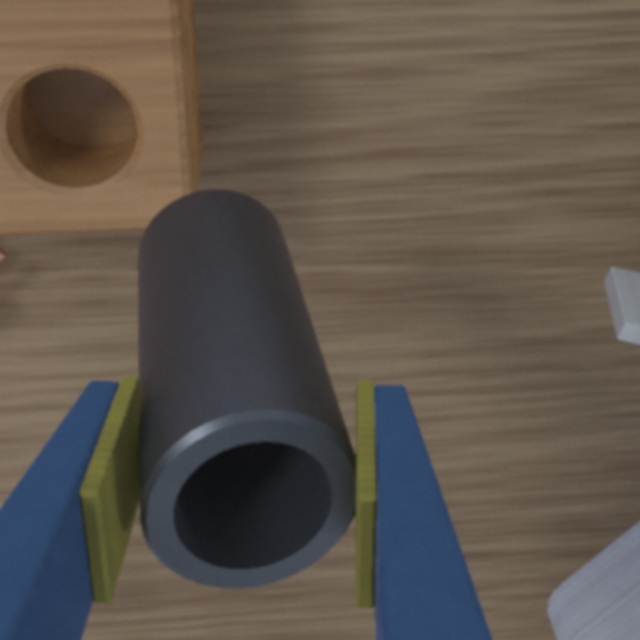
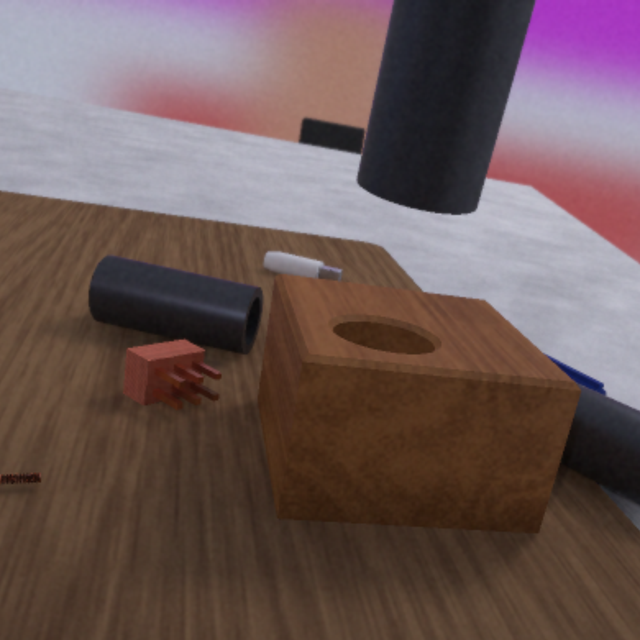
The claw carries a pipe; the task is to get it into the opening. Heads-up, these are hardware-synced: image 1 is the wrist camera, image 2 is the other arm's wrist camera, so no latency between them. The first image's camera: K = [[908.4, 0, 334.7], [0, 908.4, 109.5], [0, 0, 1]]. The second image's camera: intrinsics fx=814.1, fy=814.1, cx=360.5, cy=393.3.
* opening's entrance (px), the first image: (70, 132)
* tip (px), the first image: (212, 256)
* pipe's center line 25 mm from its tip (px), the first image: (224, 327)
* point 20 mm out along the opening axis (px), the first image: (53, 167)
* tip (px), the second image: (417, 192)
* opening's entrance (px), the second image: (384, 333)
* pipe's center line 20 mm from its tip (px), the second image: (438, 105)
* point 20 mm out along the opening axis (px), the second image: (397, 267)
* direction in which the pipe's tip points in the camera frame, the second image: [-0.21, 0.86, 0.47]
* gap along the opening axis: 46 mm
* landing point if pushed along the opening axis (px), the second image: (380, 374)
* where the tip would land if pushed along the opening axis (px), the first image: (221, 161)
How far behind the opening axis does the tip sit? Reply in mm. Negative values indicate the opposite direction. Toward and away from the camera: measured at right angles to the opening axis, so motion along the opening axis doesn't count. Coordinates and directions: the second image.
-36
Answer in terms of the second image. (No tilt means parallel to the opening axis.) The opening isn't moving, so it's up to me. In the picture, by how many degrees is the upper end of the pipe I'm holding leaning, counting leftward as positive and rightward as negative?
-2°
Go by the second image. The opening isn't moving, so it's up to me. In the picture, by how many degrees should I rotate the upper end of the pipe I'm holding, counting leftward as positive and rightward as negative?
2°
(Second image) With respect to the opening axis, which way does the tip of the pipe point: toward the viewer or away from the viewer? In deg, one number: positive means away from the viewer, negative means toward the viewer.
7
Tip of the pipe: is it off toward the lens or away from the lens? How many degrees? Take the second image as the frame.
Away from the lens, 7°
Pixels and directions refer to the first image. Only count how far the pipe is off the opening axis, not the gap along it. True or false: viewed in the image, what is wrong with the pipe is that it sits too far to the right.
True
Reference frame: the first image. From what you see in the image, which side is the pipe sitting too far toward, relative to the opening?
The right
